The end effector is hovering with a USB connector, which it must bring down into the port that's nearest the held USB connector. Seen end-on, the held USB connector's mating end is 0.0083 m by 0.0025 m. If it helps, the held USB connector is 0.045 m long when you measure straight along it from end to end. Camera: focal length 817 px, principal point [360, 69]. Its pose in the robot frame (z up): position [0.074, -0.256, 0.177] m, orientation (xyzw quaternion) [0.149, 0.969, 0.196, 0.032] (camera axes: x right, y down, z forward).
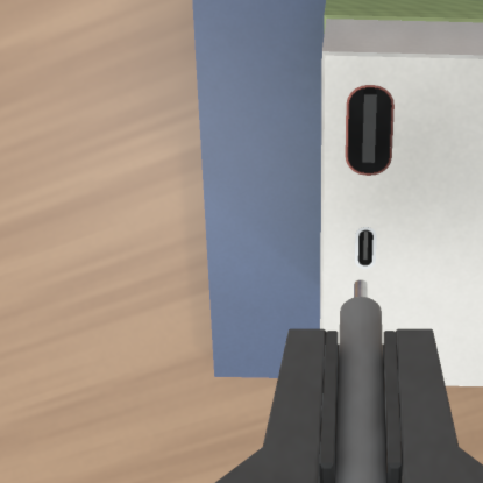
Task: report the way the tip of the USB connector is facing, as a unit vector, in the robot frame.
[-0.03, -0.12, -0.99]
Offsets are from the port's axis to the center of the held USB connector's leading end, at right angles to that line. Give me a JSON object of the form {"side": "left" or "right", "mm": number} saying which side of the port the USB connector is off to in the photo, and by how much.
{"side": "left", "mm": 0.9}
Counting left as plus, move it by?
-0.9 mm
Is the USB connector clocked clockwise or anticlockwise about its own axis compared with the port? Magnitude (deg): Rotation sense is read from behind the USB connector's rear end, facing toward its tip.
1° anticlockwise
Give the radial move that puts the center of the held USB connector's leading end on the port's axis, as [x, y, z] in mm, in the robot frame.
[-0.7, 1.0, 0.0]
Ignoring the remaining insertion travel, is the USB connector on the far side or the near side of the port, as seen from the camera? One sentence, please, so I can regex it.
It is on the near side.
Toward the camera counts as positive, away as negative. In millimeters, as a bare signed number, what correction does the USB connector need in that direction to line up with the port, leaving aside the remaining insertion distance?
-0.8
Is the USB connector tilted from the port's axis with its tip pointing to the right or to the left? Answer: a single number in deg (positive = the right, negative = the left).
0
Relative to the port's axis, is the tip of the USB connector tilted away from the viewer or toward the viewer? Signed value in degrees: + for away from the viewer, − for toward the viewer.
-7
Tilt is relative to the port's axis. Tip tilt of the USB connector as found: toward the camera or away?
As found, the tip is tilted 7° toward the camera.
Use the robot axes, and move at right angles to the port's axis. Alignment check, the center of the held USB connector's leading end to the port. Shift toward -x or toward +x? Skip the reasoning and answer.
-x
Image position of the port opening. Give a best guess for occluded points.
[365, 248]
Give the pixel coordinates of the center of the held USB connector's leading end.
[360, 295]
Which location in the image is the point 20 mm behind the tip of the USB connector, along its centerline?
[360, 386]
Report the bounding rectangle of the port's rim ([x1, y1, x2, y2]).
[358, 229, 373, 265]
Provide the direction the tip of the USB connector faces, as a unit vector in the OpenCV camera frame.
[0.00, -0.50, 0.87]
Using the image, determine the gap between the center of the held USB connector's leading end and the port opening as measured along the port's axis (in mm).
15.8
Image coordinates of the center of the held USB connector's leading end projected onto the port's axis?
[365, 298]
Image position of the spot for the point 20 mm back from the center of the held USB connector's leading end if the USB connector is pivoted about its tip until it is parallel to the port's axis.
[360, 375]
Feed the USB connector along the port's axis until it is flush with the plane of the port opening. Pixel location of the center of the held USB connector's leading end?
[361, 244]
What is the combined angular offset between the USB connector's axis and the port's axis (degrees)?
7
